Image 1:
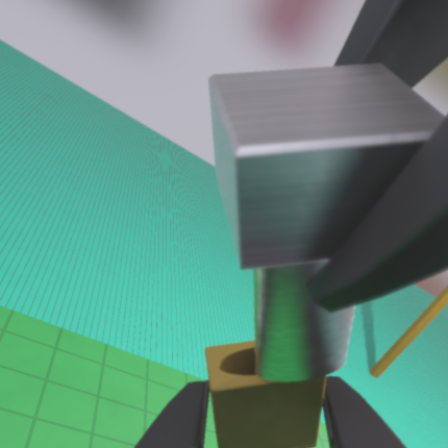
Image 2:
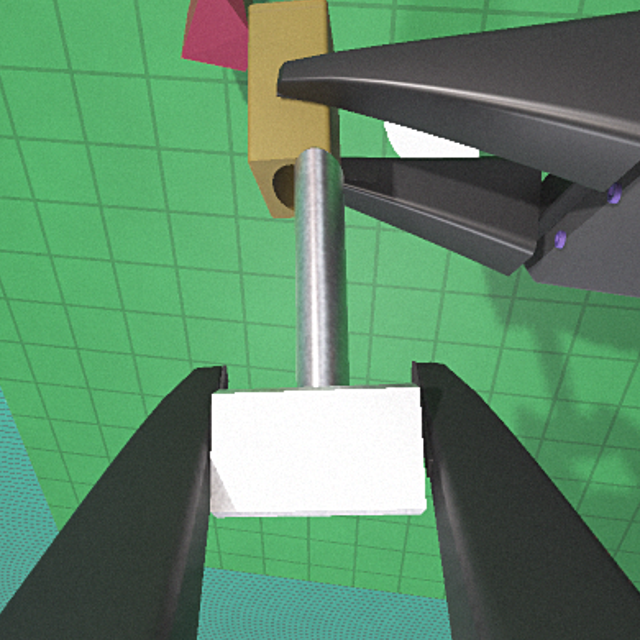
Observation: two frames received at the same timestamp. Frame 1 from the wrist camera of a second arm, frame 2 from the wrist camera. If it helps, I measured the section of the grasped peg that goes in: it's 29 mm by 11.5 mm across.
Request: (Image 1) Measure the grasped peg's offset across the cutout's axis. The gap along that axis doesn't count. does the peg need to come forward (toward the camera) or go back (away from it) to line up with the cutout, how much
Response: back, 3.6 mm
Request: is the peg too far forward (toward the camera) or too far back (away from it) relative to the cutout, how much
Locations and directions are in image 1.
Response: too far forward, 3.6 mm
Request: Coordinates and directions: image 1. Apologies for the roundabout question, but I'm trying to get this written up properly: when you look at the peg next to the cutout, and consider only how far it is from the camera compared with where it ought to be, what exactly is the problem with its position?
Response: It's too close to the camera
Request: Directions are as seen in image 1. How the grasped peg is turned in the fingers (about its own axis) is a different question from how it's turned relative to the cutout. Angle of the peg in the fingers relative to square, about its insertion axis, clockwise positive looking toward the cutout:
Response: -5°
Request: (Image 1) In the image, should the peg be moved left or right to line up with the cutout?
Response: Left
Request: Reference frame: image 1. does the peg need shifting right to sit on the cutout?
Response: no
